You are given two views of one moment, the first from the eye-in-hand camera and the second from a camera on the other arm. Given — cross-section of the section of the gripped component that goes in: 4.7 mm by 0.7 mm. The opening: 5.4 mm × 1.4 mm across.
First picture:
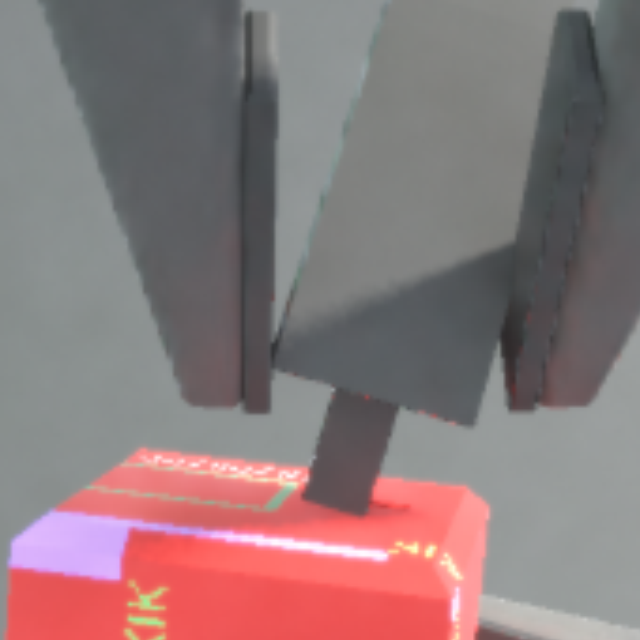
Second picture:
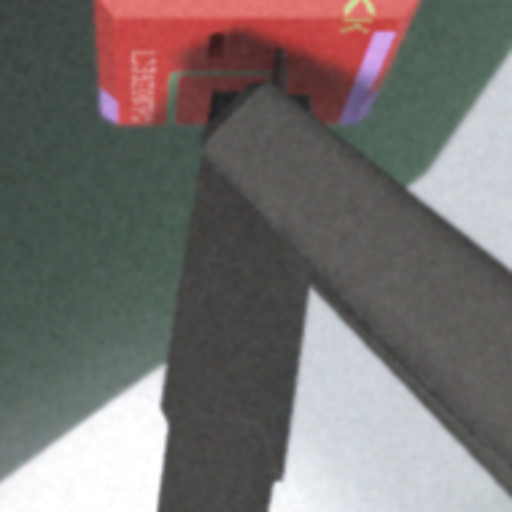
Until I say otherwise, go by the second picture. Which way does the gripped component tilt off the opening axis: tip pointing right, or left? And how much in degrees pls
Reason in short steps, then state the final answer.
Tip at [282, 61]
30 mm back along its center line: [233, 379]
If it were straight, that would be at [301, 404]
The difference has a component of 67.0 px left
At about 12.73 px/mm, that's 67.0 / 12.73 = 5.3 mm
Its tail end leans asin(5.3 / 30) = 10° that way, so its tip points right
Answer: Right, 10°
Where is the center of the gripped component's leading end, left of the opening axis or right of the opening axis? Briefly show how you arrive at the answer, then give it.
Tip at [282, 61], opening at [216, 46]
Gap along the axis ≈ 0.7 mm
Pushed straight in, it lands at [281, 54]
Its miss has a component of 65.3 px right
Scale that way ≈ 11.04 px/mm
Offset = 65.3 / 11.04 = 5.9 mm
Answer: Right
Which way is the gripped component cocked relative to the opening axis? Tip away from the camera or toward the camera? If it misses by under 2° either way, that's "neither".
Away
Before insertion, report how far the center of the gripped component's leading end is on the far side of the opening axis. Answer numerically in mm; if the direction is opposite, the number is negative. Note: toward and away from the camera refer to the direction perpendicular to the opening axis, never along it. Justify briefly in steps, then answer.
The second picture: tip at [282, 61], opening at [216, 46]
The first picture: tip at [333, 509], opening at [369, 503]
Let g be the gap along the axis, d the offset away from the second picture's camera, and s the offset to the right in the second picture
s ≈ 5.9 mm
In the second picture it looks 1.5 mm out along the axis: 0.92 g + 0.4 d - 0.01 s = 1.5
In the first picture it looks -2.5 mm across the axis (right is positive): -1.0 d - 0.02 s = -2.5
Solving: g = 0.7 mm, d = 2.4 mm
Answer: 2.4
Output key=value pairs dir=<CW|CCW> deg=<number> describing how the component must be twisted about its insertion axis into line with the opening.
dir=CW deg=12
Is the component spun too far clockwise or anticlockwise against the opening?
anticlockwise
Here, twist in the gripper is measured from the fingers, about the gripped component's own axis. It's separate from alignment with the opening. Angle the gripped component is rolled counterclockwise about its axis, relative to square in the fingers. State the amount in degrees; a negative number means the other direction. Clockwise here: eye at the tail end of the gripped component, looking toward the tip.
2
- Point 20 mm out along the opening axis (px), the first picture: [394, 229]
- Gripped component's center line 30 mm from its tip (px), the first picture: [457, 96]
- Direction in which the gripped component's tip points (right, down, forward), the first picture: [-0.29, 0.96, 0.02]
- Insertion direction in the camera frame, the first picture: [-0.07, 0.98, 0.18]
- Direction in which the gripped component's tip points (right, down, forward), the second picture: [0.19, -0.78, 0.60]
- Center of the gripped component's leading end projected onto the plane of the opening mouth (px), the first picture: [332, 518]
